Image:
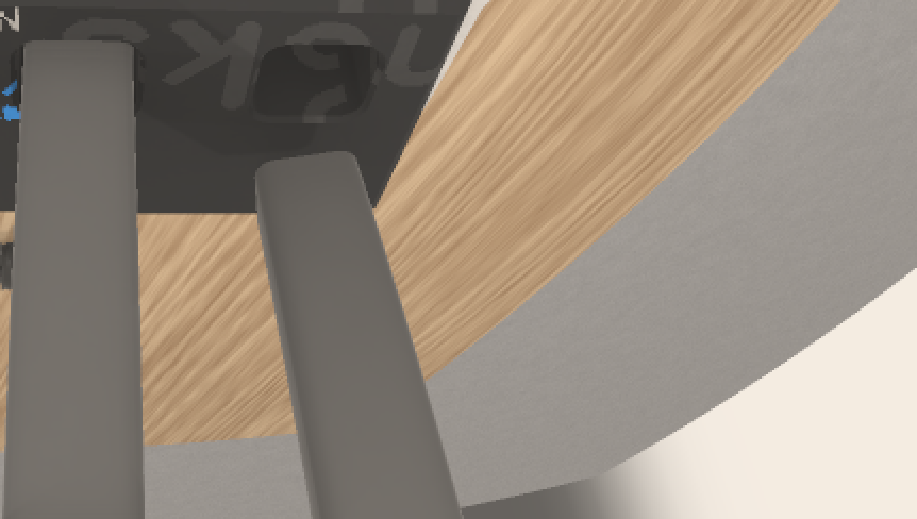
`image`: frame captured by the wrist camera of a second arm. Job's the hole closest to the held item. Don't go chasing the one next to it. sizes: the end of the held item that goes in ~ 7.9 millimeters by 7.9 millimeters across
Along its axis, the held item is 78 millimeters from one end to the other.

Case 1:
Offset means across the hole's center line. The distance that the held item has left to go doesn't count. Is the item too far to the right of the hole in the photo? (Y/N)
N
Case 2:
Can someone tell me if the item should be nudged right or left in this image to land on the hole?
It should be nudged right.
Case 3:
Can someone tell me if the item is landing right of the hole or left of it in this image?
It's landing left of it.
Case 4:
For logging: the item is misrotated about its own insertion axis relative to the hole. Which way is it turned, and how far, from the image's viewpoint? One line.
counterclockwise 10 degrees
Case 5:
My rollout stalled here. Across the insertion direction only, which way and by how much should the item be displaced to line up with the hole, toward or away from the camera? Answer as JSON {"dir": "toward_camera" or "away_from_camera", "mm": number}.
{"dir": "toward_camera", "mm": 6}
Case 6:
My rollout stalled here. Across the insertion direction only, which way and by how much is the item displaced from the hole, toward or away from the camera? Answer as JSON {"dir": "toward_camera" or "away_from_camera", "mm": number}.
{"dir": "away_from_camera", "mm": 6}
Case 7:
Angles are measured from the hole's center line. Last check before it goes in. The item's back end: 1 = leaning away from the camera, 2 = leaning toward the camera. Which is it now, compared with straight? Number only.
2
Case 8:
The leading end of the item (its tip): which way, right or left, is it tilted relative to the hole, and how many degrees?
Left, 5°
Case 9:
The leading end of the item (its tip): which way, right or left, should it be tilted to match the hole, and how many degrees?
Right, 5°
